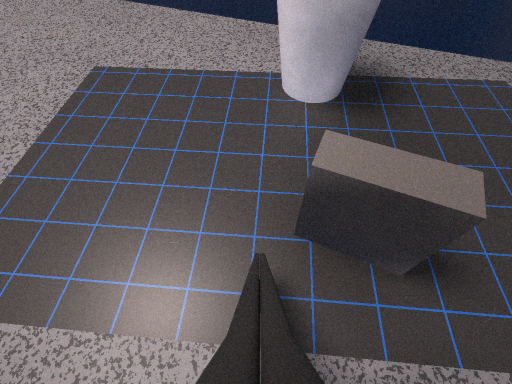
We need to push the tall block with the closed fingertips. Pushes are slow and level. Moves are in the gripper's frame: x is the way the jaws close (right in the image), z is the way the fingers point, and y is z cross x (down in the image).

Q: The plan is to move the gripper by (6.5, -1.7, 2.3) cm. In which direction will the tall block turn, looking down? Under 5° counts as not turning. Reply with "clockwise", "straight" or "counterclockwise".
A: clockwise

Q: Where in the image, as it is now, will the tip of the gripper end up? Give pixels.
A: (376, 214)
